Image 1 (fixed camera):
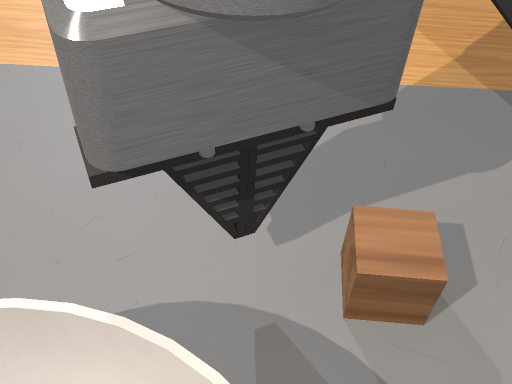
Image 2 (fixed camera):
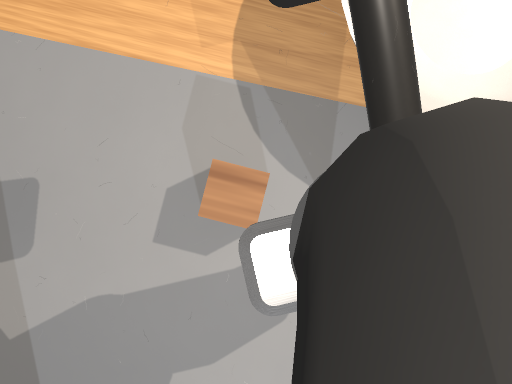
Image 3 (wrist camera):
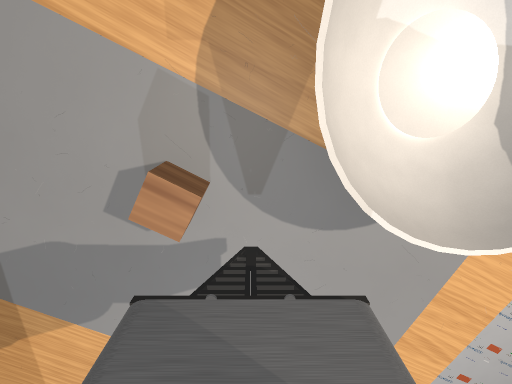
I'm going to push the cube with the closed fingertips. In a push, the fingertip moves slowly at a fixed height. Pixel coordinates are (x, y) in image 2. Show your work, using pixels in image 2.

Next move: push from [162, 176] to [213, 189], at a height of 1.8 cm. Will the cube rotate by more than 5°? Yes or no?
Center of mass: [235, 195]
The line of the push goes through the center of mass.
That leaves almost no lever to turn it.
Answer: No
